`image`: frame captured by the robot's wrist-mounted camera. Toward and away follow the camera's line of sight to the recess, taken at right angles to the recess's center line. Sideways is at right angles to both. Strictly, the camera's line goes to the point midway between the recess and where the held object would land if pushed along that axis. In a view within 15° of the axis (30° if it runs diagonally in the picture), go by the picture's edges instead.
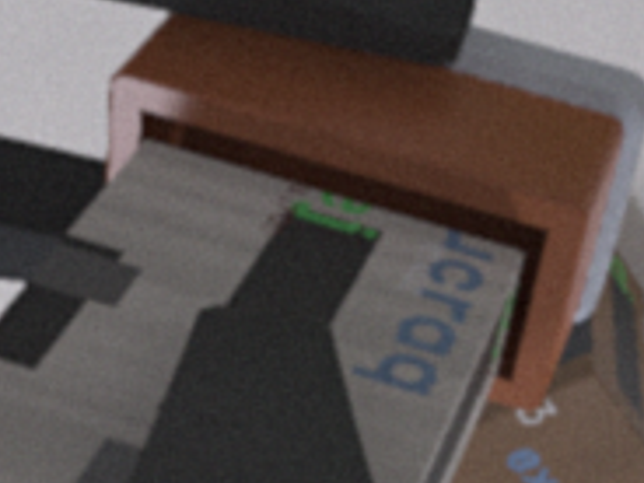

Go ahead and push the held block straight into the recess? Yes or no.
Yes. It's lined up and straight, so slide it straight in.
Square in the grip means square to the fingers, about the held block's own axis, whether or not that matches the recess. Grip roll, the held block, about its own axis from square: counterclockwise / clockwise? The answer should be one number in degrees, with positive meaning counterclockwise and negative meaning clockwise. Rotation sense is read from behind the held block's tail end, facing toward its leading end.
0
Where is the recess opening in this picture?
(330, 249)
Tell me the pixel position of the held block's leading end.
(323, 260)
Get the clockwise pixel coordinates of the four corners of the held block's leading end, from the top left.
(145, 138), (524, 251), (494, 378), (139, 269)
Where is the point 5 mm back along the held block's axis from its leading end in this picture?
(305, 290)
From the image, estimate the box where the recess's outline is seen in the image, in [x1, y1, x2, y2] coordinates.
[133, 109, 549, 382]
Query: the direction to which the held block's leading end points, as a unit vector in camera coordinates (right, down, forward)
[0.28, -0.63, 0.72]
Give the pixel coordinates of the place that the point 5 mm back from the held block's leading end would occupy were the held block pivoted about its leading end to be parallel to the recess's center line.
(305, 290)
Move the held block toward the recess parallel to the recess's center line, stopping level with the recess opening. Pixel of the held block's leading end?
(330, 249)
